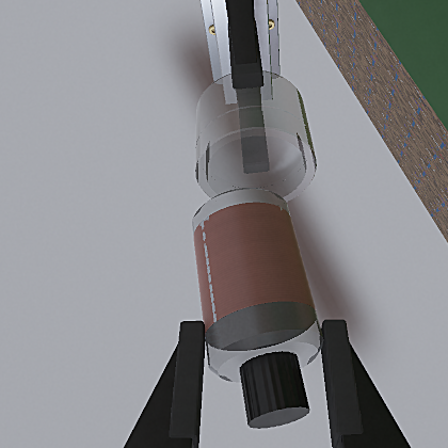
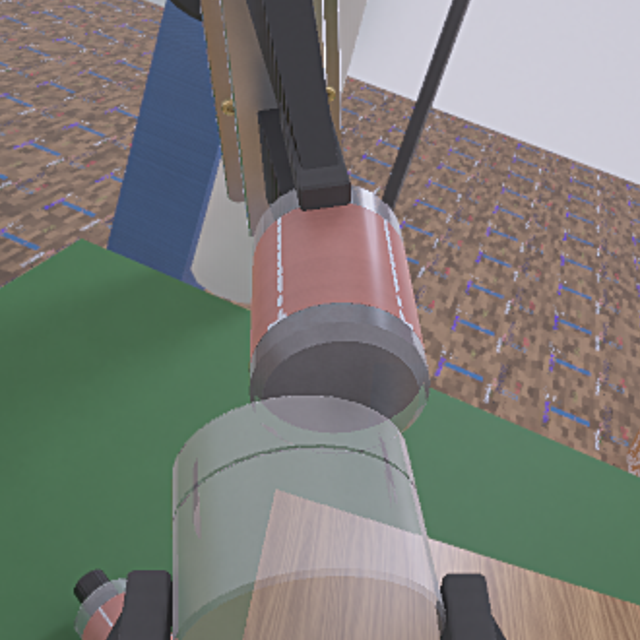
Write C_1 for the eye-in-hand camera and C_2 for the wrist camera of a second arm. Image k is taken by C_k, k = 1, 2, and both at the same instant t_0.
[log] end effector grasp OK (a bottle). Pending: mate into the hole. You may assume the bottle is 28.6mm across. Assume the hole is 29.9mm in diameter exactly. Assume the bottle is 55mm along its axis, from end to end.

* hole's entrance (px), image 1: (256,172)
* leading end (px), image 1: (239,212)
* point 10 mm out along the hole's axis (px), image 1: (259,198)
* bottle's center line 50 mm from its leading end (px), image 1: (274,392)
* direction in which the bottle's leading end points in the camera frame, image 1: [-0.19, -0.72, 0.66]
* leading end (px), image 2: (340,400)
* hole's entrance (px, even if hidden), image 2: (290,469)
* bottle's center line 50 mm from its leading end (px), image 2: (325,219)
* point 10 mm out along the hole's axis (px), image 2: (284,417)
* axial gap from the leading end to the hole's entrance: 7.7 mm
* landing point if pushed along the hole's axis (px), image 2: (347,441)
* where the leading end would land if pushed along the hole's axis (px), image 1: (238,192)
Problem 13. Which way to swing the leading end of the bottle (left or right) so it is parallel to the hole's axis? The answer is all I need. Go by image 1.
right
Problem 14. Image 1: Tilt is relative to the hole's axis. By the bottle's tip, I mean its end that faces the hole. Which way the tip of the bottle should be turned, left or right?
It should be turned to the right.
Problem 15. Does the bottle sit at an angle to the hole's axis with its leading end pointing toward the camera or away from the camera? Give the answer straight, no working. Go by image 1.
toward
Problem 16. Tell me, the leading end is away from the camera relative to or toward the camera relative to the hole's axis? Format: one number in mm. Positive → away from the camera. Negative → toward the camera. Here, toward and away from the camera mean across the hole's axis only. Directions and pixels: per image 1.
8.5
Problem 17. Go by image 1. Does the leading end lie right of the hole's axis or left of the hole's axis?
left
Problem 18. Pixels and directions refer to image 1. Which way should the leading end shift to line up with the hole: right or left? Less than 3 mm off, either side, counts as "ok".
right
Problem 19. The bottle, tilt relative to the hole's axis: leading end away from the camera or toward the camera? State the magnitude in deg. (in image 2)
toward, 6 deg
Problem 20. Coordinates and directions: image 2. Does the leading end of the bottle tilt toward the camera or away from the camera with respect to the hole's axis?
toward
